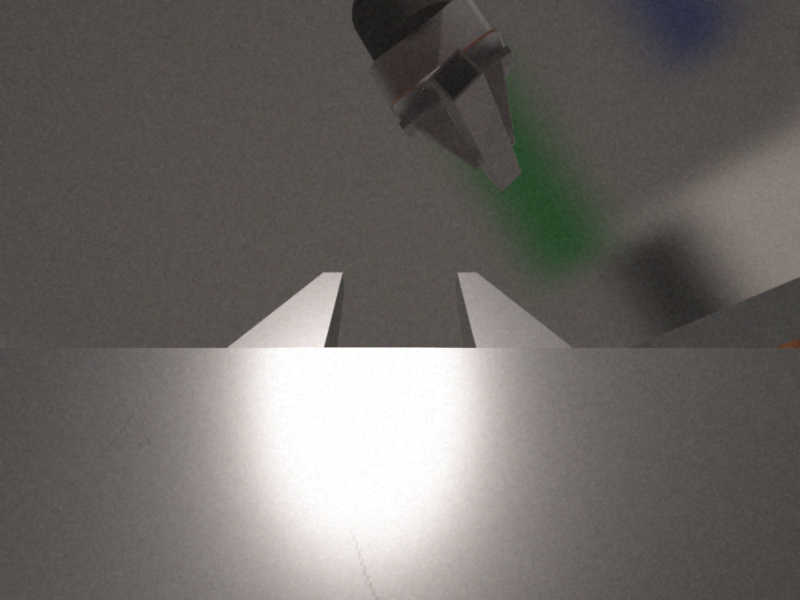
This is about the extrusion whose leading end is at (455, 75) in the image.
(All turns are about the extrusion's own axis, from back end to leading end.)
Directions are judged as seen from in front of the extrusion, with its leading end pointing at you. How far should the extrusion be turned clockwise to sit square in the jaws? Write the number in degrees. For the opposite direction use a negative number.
11
